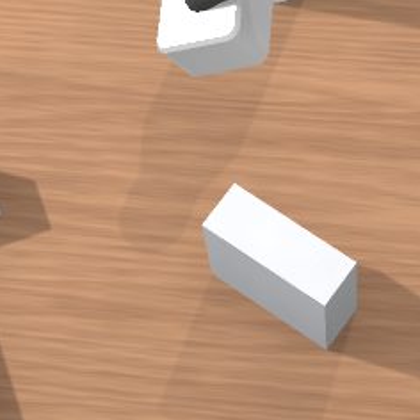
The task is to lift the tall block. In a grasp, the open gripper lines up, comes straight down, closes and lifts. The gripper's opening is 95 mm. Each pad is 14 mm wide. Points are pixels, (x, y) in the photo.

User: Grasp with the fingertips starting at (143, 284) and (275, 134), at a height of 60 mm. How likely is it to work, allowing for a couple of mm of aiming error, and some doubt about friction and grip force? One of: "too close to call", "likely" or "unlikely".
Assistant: too close to call
